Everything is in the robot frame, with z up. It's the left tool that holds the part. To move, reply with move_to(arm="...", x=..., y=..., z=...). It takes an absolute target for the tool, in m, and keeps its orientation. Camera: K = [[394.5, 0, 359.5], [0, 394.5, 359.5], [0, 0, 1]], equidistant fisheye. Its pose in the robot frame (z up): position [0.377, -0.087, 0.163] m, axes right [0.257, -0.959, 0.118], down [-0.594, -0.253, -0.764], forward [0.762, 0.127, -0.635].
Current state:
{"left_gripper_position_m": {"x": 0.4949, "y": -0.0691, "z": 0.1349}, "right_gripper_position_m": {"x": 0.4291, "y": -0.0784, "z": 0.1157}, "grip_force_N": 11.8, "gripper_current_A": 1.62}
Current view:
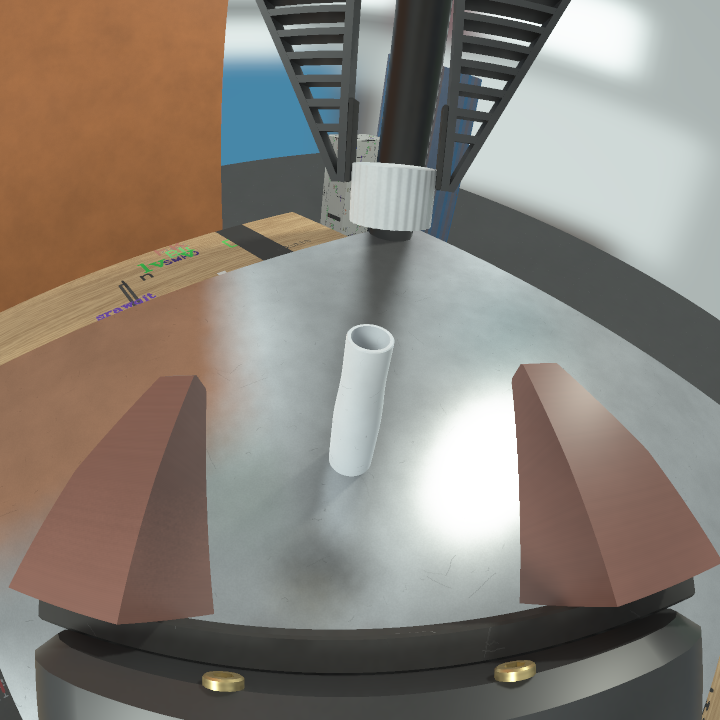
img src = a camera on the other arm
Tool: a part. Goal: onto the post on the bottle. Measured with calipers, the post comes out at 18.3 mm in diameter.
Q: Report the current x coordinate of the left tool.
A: 0.4949 m

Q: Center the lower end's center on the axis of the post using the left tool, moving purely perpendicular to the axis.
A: move_to(arm="left", x=0.4970, y=-0.0687, z=0.1349)

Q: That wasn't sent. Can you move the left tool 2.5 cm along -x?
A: move_to(arm="left", x=0.4699, y=-0.0691, z=0.1349)

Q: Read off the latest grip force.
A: 11.8 N
